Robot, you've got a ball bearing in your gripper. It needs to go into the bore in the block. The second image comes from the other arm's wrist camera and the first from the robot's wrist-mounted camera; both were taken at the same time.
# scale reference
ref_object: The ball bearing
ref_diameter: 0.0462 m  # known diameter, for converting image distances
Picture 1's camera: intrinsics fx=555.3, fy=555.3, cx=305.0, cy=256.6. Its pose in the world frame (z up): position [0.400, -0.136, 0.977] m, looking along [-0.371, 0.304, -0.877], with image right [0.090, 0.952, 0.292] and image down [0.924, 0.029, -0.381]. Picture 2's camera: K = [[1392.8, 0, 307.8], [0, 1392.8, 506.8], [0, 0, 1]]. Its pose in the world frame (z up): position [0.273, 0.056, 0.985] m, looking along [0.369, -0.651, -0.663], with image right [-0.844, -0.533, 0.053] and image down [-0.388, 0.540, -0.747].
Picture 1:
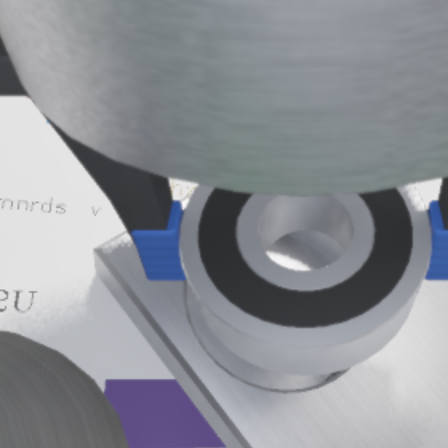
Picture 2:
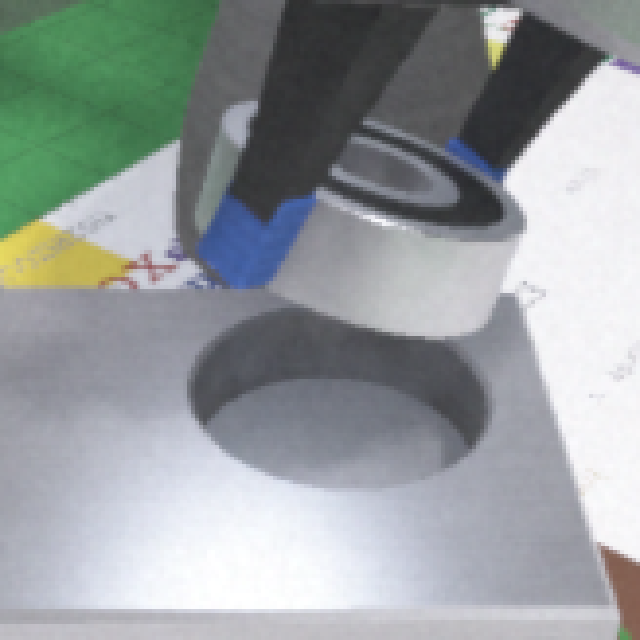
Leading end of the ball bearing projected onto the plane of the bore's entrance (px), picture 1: (278, 300)
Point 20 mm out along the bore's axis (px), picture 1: (308, 261)
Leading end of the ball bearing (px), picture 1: (305, 266)
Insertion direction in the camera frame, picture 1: [-0.29, 0.38, 0.88]
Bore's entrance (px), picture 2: (340, 389)
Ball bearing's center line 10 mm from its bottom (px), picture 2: (366, 196)
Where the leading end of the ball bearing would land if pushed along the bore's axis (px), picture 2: (334, 380)
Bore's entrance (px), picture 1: (284, 292)
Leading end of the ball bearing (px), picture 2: (344, 258)
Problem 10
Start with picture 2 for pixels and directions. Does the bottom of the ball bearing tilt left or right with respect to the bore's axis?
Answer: Left
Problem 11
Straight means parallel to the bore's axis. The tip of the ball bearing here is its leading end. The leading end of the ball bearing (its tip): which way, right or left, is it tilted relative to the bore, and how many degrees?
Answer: Left, 14°
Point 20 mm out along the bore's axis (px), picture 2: (349, 281)
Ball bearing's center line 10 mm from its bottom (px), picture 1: (305, 241)
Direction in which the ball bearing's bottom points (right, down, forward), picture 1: [0.00, 0.49, 0.87]
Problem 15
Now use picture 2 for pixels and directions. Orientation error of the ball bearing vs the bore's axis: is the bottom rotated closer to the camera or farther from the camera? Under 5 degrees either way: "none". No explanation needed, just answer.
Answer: Closer
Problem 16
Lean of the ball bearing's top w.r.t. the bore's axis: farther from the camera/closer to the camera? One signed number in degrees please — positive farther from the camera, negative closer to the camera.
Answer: 11
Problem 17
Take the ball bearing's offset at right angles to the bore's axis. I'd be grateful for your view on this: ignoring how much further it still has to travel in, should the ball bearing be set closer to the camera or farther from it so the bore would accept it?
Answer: closer
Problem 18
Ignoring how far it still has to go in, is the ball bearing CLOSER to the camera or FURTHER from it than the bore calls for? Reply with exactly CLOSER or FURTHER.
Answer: FURTHER
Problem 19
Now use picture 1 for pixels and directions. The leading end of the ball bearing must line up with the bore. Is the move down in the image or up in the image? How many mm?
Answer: Up, 2.2 mm
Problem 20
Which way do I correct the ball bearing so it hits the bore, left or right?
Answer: right
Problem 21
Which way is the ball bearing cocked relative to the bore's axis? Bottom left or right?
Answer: Right
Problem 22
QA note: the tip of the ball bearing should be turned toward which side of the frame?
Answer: Left
